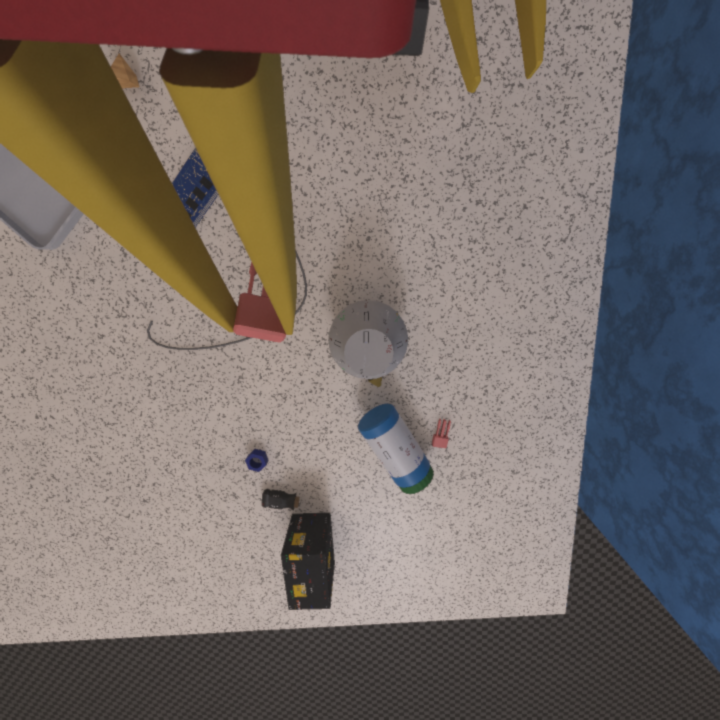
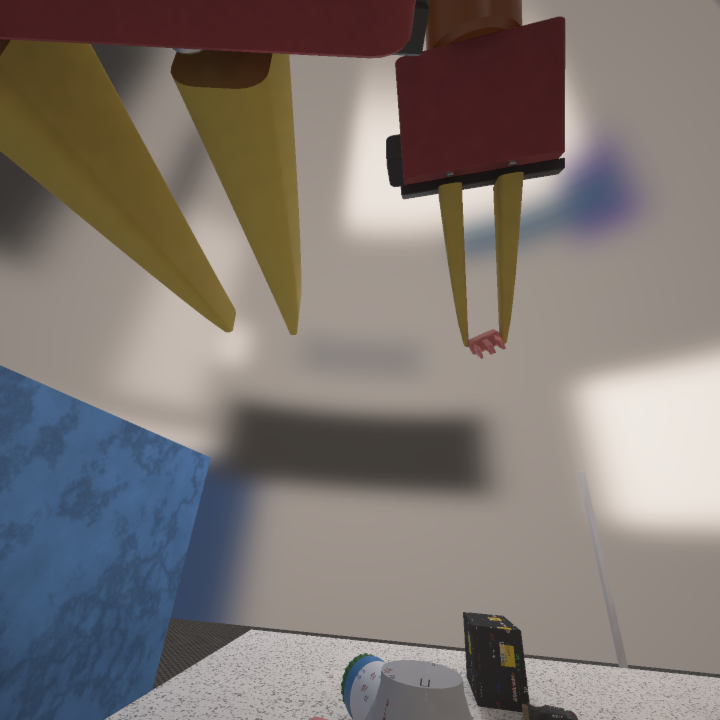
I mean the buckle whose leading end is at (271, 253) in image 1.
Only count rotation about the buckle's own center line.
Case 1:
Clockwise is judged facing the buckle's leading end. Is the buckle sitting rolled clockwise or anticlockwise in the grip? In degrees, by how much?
21° anticlockwise
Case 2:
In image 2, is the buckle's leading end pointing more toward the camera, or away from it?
toward
